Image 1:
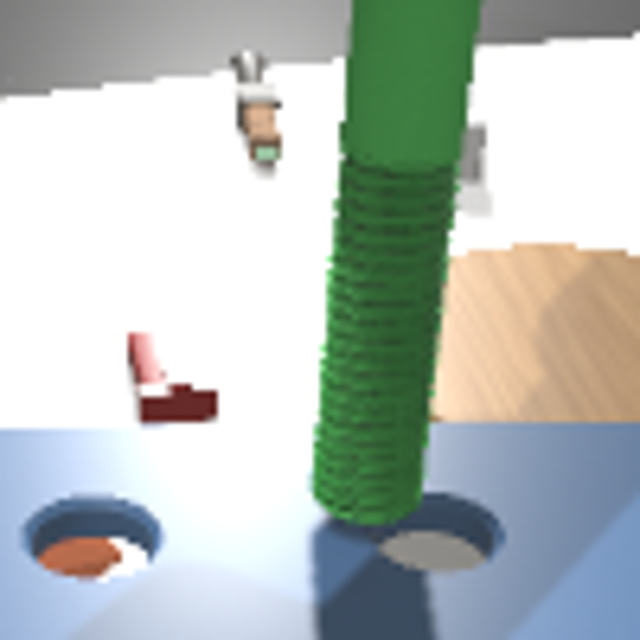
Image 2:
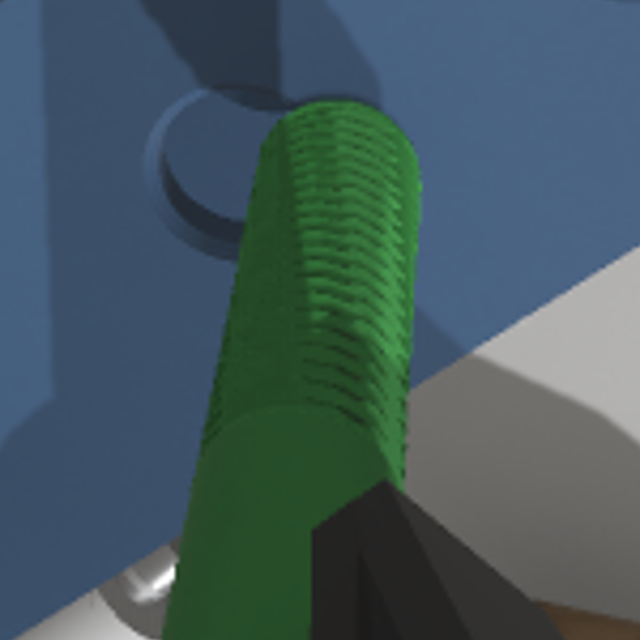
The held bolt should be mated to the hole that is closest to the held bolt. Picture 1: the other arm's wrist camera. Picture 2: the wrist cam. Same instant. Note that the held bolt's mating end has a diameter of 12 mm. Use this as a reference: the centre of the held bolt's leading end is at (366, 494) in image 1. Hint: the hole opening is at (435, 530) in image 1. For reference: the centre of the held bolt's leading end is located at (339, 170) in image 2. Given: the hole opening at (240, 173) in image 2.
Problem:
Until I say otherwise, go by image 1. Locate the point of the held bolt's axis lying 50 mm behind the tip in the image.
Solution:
(413, 37)
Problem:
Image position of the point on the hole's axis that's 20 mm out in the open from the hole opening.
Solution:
(455, 363)
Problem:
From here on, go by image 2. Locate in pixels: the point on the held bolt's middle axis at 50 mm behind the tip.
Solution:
(280, 623)
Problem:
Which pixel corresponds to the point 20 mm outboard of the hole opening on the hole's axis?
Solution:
(208, 315)
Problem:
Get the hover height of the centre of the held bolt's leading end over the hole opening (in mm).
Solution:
2.5 mm
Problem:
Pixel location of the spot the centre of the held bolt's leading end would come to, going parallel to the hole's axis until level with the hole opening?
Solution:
(341, 155)
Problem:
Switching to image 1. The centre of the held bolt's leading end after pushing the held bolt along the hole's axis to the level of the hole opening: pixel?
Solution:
(364, 514)
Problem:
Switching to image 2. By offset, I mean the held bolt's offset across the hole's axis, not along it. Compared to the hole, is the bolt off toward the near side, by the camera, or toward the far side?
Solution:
Toward the near side, 3.1 mm.
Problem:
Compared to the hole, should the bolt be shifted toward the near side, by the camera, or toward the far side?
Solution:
Toward the far side, 3.1 mm.
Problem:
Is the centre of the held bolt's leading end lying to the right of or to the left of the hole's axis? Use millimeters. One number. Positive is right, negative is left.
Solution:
+7.1
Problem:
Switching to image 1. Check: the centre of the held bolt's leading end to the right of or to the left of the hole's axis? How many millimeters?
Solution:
left, 7.6 mm
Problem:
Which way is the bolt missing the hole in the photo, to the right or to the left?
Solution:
It's missing it to the left.
